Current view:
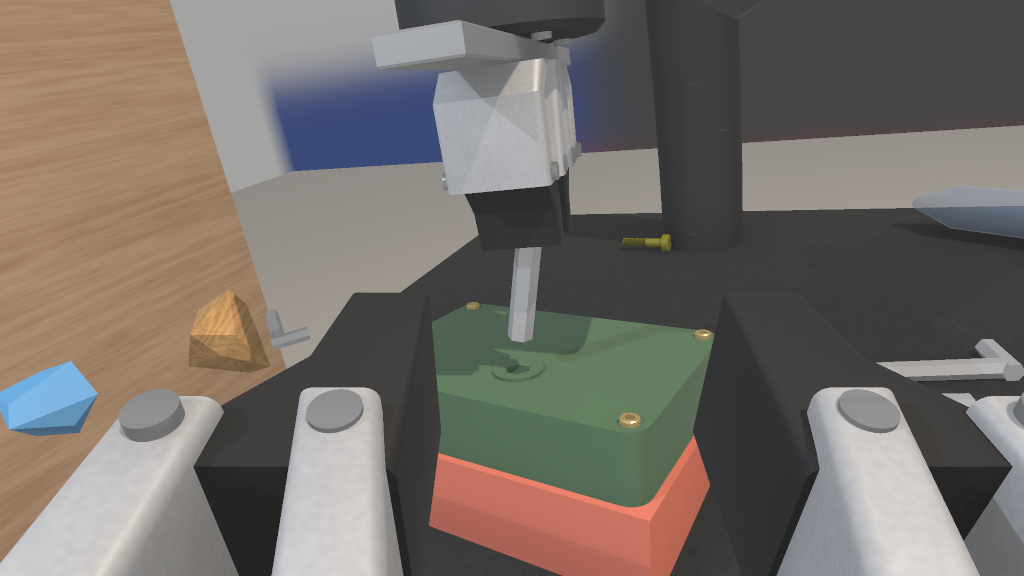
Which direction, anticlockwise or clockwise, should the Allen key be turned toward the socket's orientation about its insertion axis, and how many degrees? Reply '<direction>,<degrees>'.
clockwise,20
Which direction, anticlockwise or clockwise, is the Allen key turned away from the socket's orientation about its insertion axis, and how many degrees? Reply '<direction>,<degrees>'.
anticlockwise,20
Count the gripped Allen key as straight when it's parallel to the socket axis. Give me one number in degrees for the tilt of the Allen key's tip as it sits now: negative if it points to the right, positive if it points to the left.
+9°
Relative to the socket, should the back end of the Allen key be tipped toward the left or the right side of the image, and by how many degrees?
Toward the left side, 9 degrees
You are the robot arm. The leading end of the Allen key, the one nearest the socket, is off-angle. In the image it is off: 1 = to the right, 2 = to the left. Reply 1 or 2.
2
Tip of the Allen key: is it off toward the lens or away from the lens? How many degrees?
Away from the lens, 4°
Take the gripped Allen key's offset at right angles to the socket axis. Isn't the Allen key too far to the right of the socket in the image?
Yes
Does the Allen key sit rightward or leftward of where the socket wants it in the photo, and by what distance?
Rightward, 1.5 mm
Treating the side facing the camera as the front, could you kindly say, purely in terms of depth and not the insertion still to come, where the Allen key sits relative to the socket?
In front of it
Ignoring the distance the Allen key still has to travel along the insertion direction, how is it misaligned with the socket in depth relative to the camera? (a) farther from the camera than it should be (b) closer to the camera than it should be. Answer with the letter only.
b
